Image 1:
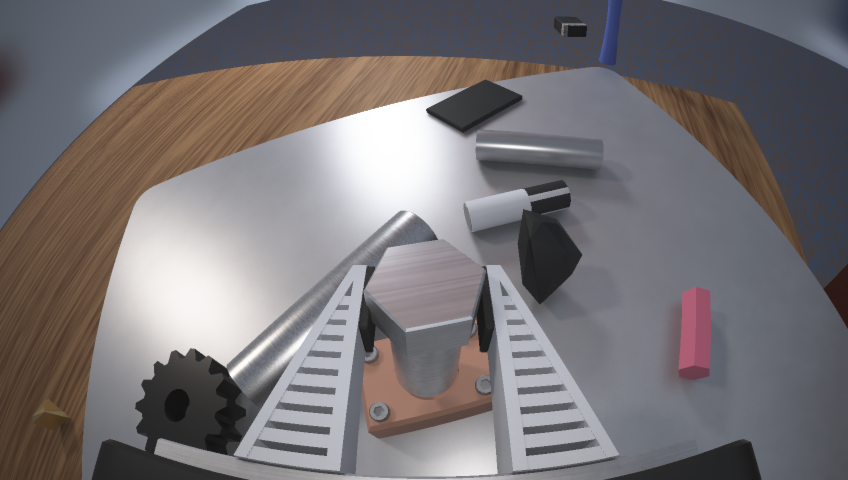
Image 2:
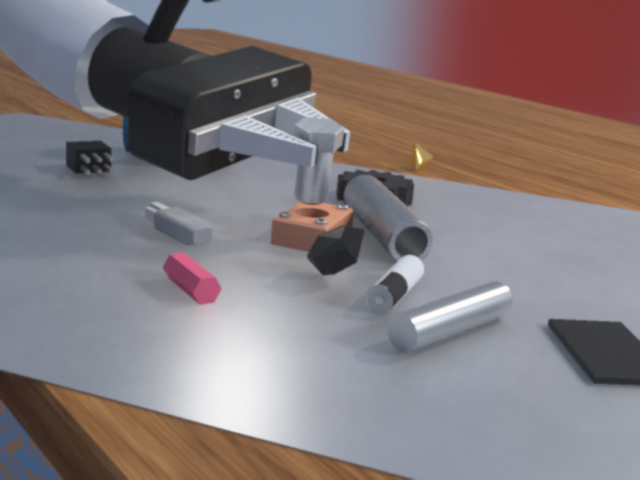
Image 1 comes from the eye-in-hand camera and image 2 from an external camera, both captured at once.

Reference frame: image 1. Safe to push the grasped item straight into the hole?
No. Tilt the grasped item's tail end 9° left and 5° toward the camera, pivoting on its bottom. Move the grasped item 1 mm right and 2 mm away from the camera. Then push it straight in.
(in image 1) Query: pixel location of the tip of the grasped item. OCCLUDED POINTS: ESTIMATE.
(426, 371)
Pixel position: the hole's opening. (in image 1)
(429, 372)
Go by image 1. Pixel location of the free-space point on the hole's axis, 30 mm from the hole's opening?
(416, 336)
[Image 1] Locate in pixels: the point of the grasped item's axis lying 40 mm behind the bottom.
(426, 293)
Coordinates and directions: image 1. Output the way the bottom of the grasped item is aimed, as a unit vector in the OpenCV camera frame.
[0.00, 0.73, 0.69]
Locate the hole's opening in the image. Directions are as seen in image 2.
(312, 212)
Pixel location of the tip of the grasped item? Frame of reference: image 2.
(310, 199)
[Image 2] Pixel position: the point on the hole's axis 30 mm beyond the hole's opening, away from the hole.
(316, 161)
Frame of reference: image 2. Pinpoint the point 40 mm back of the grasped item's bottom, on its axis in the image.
(318, 133)
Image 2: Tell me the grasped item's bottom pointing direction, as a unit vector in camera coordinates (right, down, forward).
[-0.12, 0.88, 0.46]
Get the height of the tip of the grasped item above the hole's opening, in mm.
8 mm
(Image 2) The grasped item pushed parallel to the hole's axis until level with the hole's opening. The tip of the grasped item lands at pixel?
(309, 211)
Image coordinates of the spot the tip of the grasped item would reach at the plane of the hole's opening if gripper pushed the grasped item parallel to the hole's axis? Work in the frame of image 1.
(429, 378)
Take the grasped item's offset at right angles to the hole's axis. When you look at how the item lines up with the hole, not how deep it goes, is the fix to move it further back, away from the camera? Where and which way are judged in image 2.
No
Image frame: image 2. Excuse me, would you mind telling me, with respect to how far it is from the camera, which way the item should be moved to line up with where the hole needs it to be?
Nearer the camera
